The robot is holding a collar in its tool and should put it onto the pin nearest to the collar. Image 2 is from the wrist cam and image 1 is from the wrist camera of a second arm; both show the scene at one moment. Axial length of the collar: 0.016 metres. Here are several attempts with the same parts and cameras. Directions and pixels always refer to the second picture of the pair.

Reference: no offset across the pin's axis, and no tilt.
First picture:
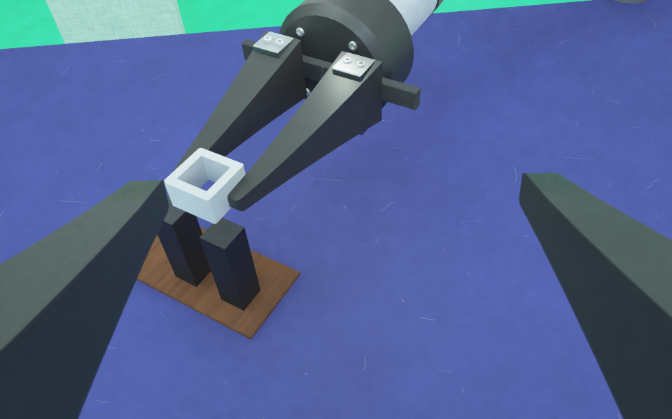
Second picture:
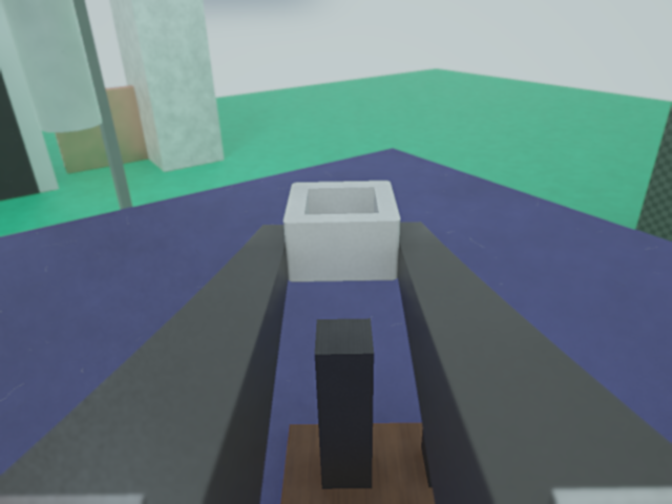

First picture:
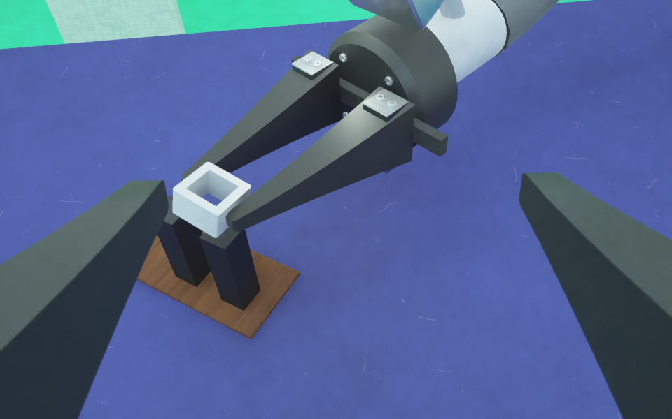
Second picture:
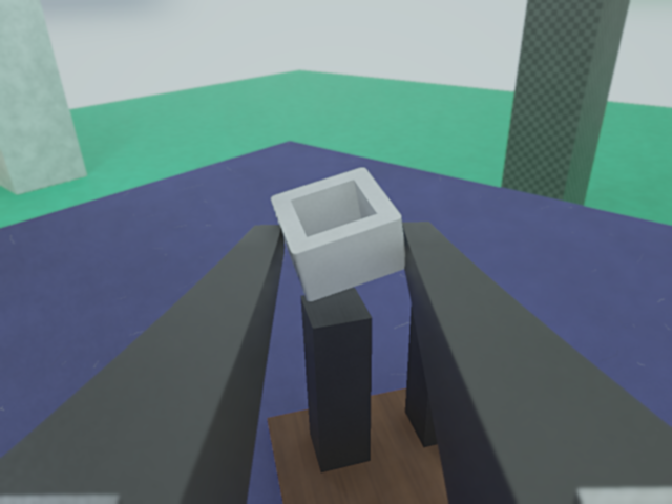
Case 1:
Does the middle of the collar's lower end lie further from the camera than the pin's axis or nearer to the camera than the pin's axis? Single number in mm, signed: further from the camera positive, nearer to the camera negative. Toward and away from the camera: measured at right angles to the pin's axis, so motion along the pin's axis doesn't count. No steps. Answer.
+1

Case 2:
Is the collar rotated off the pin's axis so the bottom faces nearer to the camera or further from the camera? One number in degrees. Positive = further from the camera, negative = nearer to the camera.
+12

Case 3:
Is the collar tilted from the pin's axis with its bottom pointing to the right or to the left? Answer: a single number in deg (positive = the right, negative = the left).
+9

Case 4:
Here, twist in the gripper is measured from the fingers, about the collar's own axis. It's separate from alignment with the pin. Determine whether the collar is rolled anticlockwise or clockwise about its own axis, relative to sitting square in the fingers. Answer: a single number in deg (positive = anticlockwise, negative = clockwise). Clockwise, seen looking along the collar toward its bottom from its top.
+17

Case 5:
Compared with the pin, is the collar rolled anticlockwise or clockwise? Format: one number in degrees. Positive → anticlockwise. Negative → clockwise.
+1

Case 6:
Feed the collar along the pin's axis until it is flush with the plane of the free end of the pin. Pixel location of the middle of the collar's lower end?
(343, 304)

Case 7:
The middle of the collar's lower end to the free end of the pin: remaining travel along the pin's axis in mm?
16 mm

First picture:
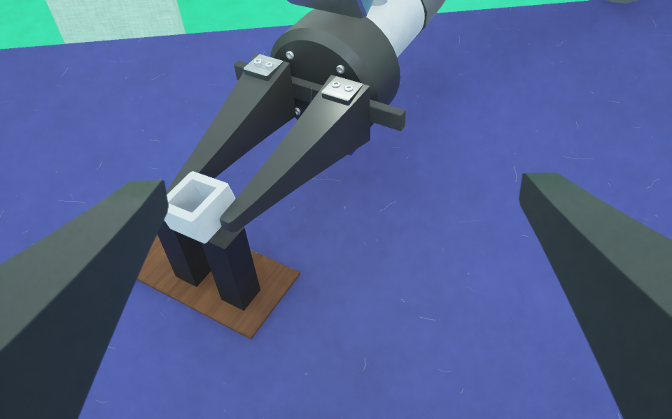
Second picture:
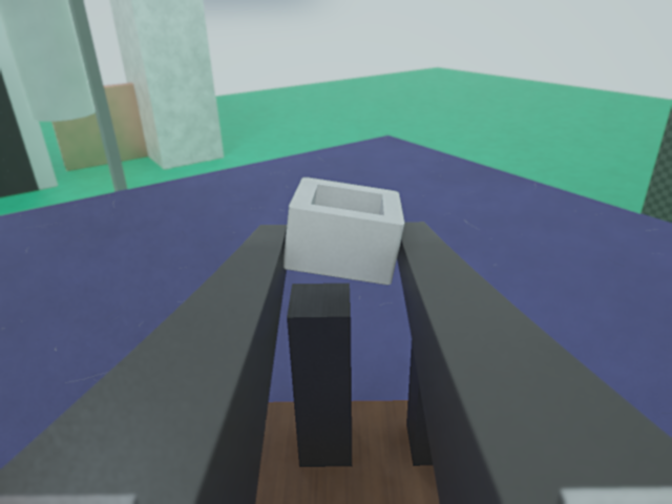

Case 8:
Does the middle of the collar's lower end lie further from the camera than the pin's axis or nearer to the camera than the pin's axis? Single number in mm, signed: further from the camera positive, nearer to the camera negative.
+3

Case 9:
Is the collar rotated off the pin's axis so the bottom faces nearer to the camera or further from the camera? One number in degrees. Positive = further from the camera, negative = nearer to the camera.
-4

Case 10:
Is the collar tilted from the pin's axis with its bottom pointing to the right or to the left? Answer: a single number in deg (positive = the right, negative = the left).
-9

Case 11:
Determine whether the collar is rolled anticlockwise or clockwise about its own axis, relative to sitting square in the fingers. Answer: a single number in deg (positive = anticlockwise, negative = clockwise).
-3

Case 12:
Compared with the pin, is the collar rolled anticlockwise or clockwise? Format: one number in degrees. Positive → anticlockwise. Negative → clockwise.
-4

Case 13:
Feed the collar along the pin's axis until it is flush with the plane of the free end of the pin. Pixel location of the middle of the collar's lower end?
(340, 292)

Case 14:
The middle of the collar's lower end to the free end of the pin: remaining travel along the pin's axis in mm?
12 mm

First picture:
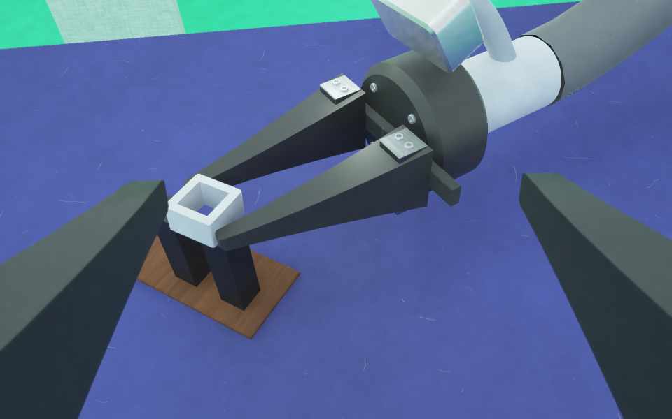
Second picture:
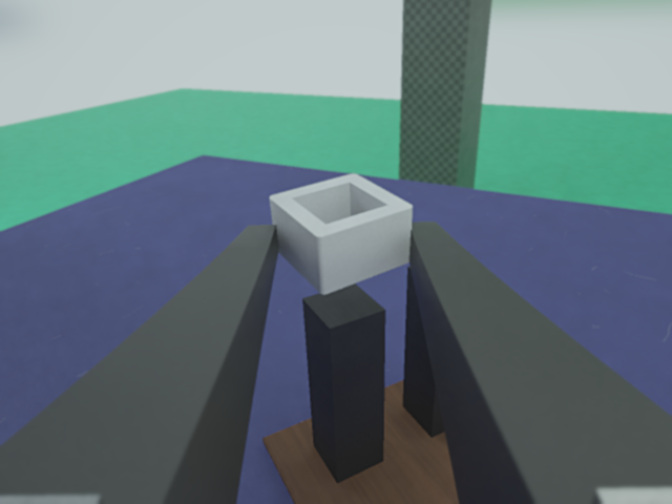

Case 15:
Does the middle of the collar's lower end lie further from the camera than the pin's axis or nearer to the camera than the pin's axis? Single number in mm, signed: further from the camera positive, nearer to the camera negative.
+5

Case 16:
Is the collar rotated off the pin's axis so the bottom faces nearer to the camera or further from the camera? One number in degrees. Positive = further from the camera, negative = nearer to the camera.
+4

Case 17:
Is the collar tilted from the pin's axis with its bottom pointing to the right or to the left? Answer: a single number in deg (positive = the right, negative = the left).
0

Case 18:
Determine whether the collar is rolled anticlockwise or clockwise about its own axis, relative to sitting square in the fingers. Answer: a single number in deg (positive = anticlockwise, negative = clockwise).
+31

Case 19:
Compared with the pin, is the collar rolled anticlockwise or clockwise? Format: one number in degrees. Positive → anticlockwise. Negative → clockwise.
+3

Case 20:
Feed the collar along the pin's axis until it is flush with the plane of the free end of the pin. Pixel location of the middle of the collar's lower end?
(342, 294)

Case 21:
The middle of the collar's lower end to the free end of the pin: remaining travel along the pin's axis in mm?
12 mm

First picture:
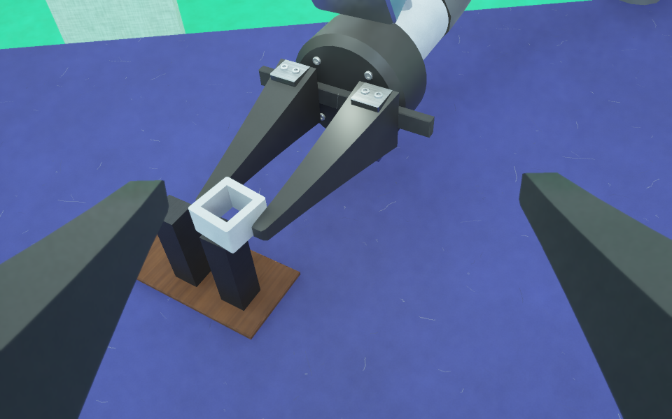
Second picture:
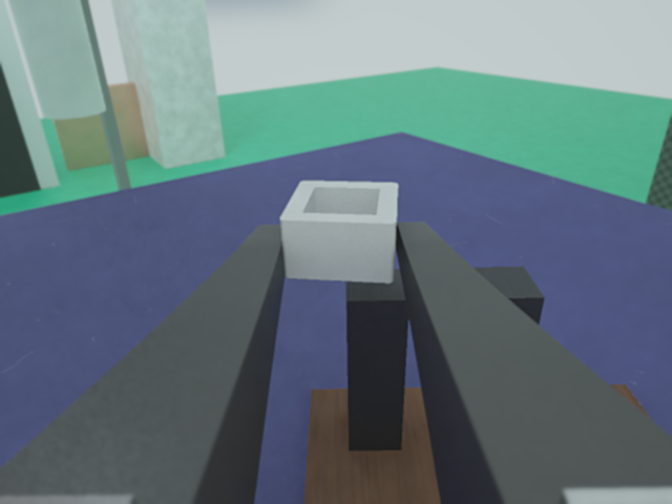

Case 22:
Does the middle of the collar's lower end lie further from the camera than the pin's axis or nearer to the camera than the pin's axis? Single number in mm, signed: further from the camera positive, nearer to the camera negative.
-1

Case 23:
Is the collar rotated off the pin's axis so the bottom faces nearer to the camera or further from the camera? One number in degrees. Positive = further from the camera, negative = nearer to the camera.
0

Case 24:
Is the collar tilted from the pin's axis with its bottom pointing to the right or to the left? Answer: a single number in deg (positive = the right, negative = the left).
0

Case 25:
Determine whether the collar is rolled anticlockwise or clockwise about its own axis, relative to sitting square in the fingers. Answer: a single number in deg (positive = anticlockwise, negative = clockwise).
-7

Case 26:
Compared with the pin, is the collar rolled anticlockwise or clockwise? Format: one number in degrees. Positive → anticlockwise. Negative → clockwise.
-7

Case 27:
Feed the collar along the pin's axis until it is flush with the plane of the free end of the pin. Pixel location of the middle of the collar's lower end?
(344, 286)

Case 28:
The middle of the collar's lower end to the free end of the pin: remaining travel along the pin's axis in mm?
9 mm
